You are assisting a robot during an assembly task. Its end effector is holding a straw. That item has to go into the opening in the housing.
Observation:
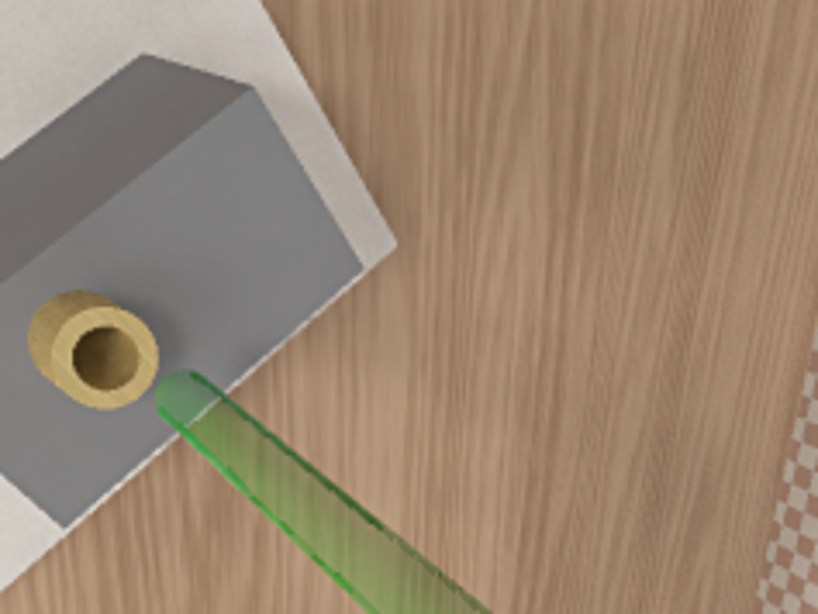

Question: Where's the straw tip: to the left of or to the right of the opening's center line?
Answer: Right

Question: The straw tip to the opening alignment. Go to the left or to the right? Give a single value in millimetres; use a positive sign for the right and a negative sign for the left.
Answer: -4.9

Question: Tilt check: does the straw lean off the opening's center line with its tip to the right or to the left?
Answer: Right

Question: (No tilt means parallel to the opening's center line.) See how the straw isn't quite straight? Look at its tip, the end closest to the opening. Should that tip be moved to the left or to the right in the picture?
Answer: Left

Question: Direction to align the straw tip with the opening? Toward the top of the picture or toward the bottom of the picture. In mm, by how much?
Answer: Up, 2.5 mm

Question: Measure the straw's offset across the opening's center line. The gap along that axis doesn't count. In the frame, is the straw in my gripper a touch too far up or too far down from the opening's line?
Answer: down

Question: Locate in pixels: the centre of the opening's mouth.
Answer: (106, 358)

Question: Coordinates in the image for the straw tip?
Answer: (185, 398)

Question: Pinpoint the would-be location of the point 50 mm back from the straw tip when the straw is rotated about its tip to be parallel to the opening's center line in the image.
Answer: (334, 503)

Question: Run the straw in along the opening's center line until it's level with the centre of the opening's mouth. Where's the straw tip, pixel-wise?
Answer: (136, 364)
